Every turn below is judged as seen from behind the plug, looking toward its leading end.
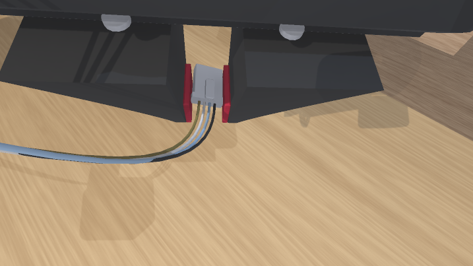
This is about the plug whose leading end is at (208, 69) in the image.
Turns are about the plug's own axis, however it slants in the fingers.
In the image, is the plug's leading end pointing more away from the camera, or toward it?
Away
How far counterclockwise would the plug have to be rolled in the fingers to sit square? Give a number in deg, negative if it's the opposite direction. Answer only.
16
